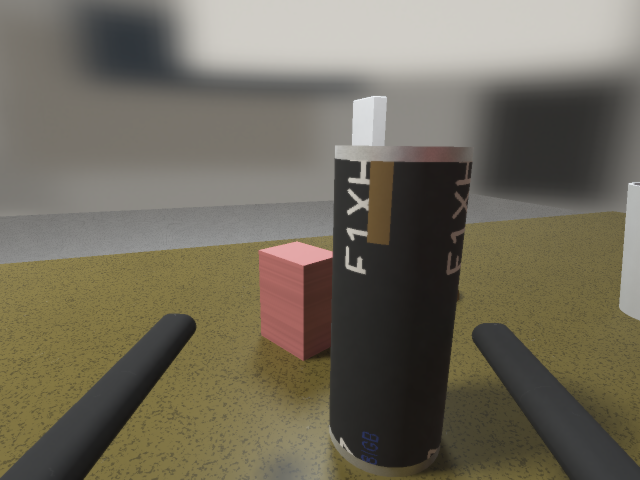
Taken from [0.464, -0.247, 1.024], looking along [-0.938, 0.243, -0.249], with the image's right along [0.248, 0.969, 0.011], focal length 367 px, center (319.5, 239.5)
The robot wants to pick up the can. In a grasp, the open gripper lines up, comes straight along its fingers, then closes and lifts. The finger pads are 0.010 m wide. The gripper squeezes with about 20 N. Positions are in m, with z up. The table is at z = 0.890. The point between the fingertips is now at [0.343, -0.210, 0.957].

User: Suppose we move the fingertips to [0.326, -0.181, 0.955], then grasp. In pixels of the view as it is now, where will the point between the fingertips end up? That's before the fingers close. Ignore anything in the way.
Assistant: [386, 307]

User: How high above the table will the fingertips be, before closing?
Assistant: 0.065 m

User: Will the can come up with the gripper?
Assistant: Yes

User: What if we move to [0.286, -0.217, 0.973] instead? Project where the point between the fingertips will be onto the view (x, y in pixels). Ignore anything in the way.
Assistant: [288, 247]

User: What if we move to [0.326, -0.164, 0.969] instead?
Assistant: [421, 273]
